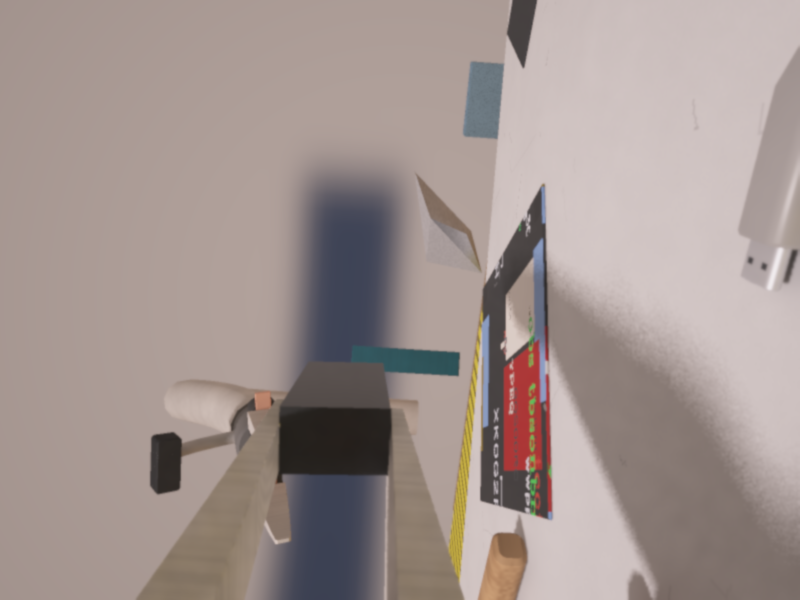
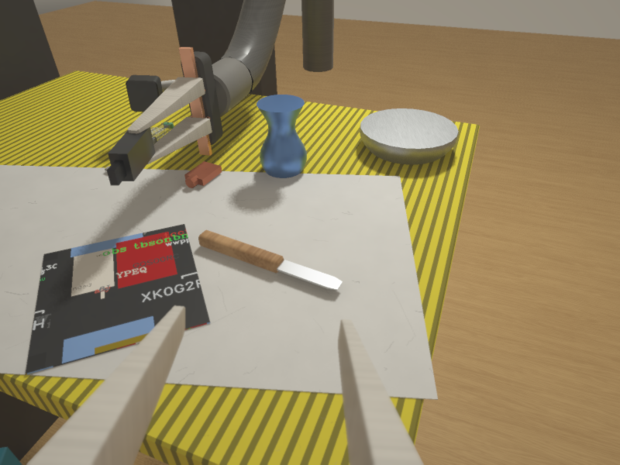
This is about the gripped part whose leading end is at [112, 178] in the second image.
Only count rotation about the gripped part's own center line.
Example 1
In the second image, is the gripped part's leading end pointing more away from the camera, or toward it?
Toward
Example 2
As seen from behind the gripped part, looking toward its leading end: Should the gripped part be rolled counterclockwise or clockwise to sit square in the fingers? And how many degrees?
Clockwise, 3.5 deg
